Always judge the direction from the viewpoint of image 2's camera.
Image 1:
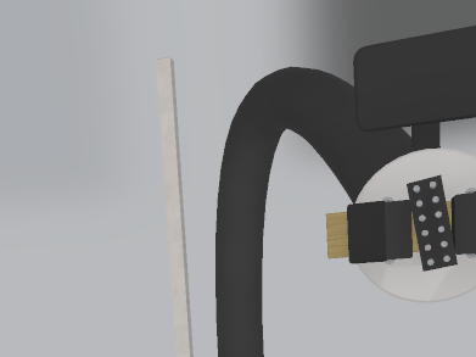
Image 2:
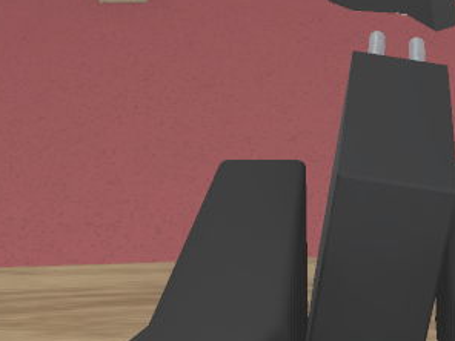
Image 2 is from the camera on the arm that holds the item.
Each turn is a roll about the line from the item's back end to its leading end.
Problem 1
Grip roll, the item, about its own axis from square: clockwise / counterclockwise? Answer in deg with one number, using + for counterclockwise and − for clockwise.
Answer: -9
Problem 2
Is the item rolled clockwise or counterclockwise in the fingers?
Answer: clockwise
